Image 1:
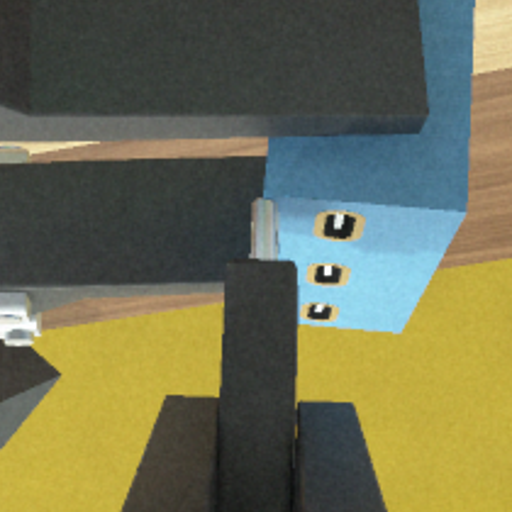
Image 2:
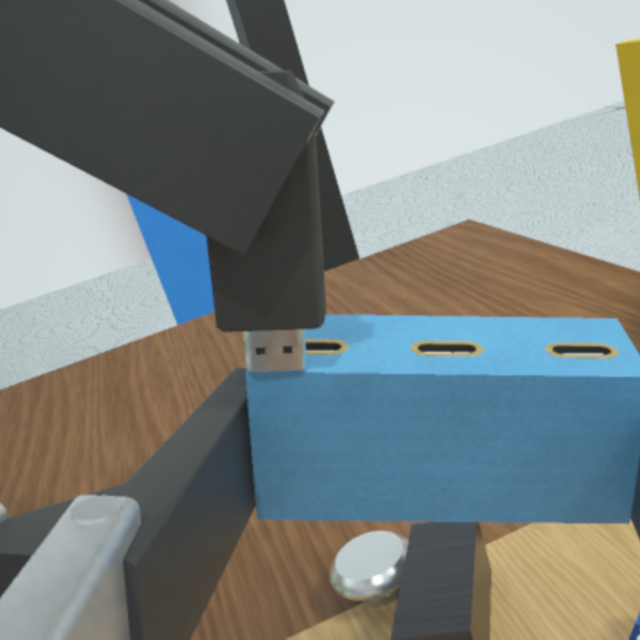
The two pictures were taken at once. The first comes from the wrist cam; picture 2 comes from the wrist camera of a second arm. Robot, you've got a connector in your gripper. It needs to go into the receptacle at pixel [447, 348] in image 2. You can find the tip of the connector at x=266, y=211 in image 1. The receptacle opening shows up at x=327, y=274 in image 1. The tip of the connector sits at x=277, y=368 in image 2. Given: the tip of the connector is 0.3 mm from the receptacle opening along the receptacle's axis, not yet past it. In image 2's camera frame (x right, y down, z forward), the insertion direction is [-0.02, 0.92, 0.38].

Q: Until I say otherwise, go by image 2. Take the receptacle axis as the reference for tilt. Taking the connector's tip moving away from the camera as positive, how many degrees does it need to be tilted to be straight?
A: 3.1°
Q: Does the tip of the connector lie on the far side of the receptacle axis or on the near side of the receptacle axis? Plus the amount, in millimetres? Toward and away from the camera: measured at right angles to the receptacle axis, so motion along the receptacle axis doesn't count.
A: Near side, 6.1 mm
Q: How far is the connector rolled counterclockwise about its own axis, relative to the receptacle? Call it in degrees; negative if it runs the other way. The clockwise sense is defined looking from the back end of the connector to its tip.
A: 2.6
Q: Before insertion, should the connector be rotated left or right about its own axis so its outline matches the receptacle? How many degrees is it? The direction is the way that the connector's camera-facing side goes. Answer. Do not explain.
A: Left, 2.6 degrees
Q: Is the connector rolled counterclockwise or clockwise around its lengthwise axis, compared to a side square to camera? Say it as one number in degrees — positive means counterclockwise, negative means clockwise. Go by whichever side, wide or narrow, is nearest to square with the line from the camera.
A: -9.0
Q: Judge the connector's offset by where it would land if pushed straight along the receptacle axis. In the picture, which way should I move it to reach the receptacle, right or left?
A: right
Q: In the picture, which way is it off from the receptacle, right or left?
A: left
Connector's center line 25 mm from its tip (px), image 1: x=257, y=464
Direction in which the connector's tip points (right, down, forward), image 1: [0.05, -0.94, 0.34]
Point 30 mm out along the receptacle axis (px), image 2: x=454, y=147
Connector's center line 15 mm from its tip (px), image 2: x=268, y=265
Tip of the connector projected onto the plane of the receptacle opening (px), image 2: x=277, y=370
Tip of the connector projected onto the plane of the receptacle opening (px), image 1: x=266, y=208
